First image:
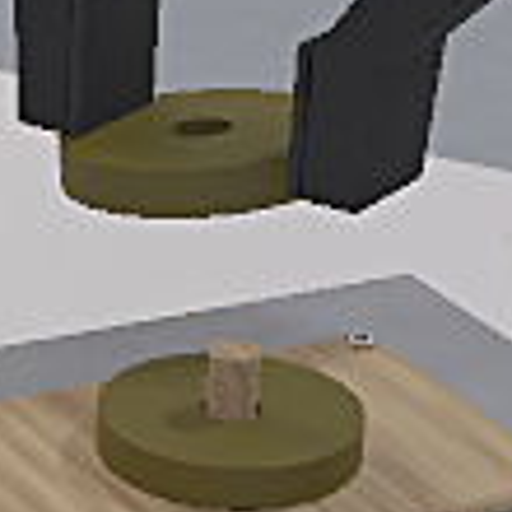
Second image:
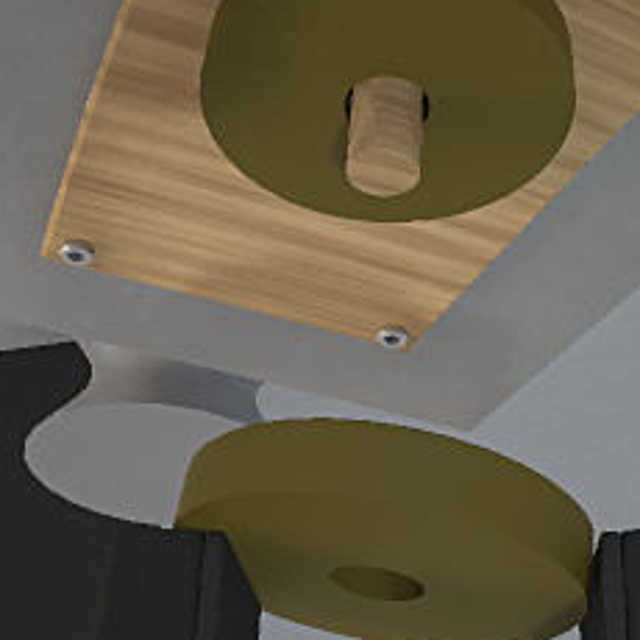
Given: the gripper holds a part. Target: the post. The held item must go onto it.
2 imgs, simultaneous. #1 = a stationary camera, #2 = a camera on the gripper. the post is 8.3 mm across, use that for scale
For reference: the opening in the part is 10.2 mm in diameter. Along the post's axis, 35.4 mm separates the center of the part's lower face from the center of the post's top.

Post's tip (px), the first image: (235, 350)
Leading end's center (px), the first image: (203, 175)
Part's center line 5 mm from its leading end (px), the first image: (201, 144)
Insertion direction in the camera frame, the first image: [-0.05, 0.92, 0.38]
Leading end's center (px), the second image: (389, 517)
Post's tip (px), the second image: (383, 172)
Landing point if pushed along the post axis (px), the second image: (398, 252)
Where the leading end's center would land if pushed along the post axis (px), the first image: (191, 382)
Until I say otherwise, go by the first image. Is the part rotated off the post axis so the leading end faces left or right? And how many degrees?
Right, 7°
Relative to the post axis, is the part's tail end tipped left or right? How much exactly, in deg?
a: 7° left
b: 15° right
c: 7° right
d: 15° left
a
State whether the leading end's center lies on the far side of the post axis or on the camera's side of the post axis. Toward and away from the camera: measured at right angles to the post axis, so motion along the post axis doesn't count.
Camera's side
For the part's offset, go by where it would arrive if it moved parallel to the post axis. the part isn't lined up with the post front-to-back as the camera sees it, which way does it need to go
back, away from the camera
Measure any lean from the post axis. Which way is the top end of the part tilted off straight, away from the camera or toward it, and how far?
Away from the camera, 4 degrees
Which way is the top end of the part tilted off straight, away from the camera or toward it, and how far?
Away from the camera, 4 degrees
